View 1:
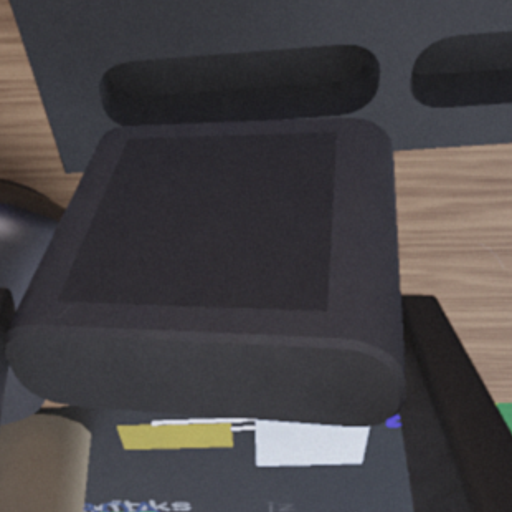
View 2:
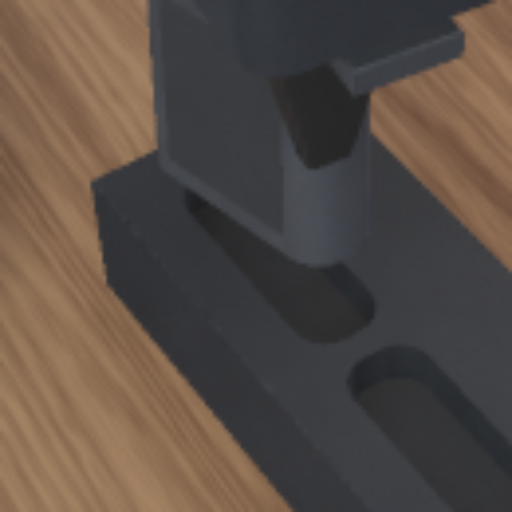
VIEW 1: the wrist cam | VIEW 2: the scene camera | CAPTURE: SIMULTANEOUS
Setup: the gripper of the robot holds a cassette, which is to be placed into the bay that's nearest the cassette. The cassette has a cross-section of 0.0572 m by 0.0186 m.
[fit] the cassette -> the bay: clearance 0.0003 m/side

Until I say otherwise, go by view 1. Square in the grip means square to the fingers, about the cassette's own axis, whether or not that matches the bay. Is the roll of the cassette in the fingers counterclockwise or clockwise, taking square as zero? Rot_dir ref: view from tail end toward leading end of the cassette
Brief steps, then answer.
Across its leading end, its midline runs from [106, 161] to [389, 154]
Square in the fingers, that would run from [101, 137] to [386, 180]
So it's rolled about 13° counterclockwise
Answer: counterclockwise
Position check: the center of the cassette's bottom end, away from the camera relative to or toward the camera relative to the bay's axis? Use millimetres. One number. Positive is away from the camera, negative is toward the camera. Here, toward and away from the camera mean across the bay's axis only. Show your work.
View 1: leading end at [239, 158], bay at [238, 89]
View 2: leading end at [260, 200], bay at [277, 250]
Let g be the gap along the axis, d the offset away from view 1's camera, and s the offset to the right in view 1
s ≈ -0.7 mm
In view 1 it looks 13.3 mm out along the axis: 0.66 g + 0.75 d = 13.3
In view 2 it looks 10.5 mm out along the axis: 0.67 g - 0.38 d - 0.64 s = 10.5
Solving: g = 16.7 mm, d = 3.0 mm
Answer: +3.0
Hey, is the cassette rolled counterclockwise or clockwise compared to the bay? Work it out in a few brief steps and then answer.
Across its leading end, its midline runs from [106, 161] to [389, 154]
Matched to the bay, that would run from [103, 150] to [388, 167]
So it's rolled about 6° counterclockwise
Answer: counterclockwise
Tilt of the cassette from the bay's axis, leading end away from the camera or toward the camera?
away
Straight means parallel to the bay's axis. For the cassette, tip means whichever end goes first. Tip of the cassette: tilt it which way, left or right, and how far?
11° to the left
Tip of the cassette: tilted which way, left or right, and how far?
11° to the right
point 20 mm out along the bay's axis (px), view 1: [243, 160]
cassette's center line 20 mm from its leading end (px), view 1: [223, 232]
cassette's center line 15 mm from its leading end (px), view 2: [258, 139]
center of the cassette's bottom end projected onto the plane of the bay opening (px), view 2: [264, 254]
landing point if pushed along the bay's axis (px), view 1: [235, 100]
